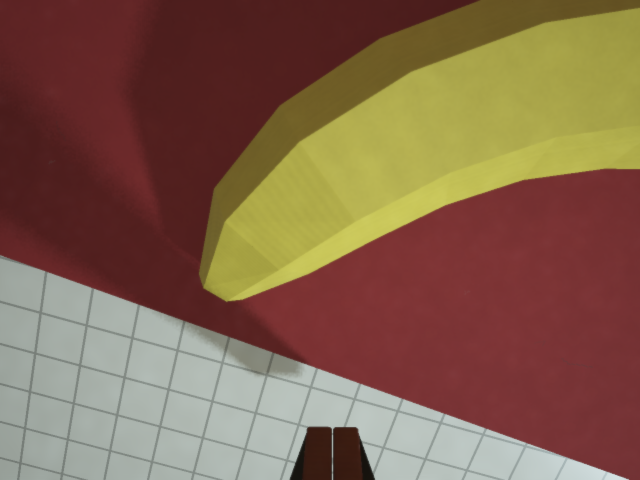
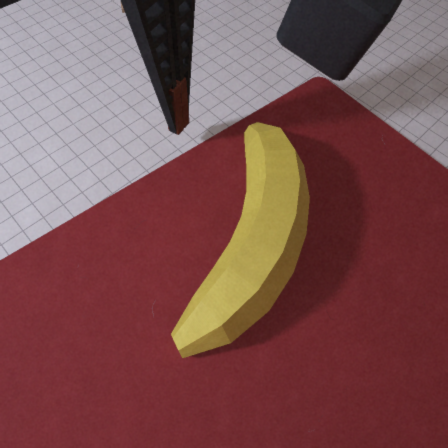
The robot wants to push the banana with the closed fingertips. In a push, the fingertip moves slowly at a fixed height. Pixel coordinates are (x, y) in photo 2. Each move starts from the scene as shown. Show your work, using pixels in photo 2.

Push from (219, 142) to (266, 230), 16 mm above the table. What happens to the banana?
Center of mass: (261, 222)
The line of the push goes through the center of mass.
The fingertip meets that side 63° from head-on, so it slides along it, and the force ends up left of the center of mass.
That turns it clockwise.
Answer: It slides, and turns clockwise by about 15° (seen from above).

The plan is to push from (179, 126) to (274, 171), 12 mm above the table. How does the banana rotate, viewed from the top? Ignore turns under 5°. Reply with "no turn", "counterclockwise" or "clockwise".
Center of mass: (261, 222)
Looking along the push, its line passes 36 mm left of the center of mass.
Pushing on the left turns it clockwise.
Answer: clockwise
